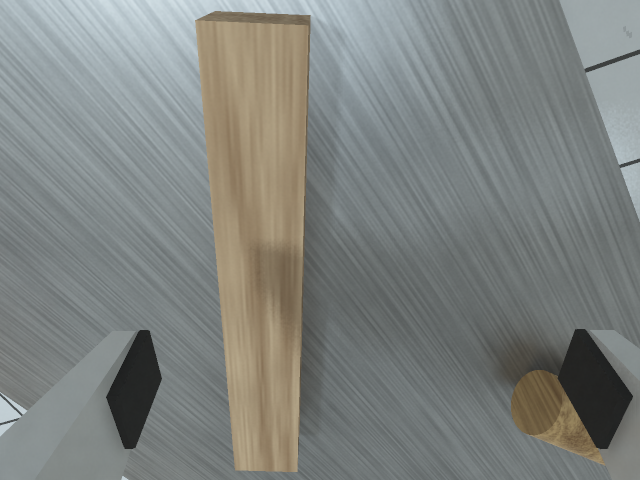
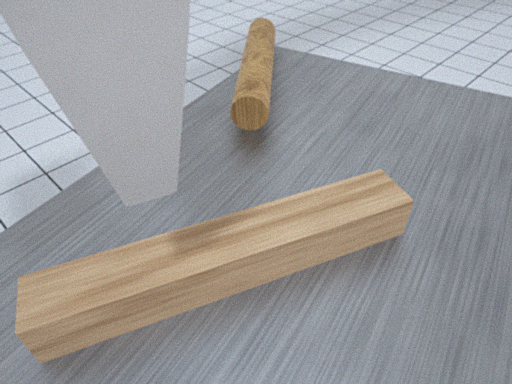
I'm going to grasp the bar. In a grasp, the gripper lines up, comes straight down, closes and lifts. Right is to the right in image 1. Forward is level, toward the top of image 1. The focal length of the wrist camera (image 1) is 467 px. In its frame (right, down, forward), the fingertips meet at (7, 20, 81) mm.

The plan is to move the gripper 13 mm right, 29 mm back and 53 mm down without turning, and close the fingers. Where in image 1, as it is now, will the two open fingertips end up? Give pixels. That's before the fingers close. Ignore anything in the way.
(268, 299) and (503, 298)

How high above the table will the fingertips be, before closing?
10 mm

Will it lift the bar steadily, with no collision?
No.

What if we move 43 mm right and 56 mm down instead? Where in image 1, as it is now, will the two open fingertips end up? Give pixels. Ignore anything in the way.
(374, 209) and (633, 208)

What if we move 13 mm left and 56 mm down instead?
(172, 207) and (427, 206)

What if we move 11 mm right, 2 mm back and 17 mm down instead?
(237, 303) and (580, 302)

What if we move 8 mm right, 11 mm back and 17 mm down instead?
(224, 334) and (552, 333)
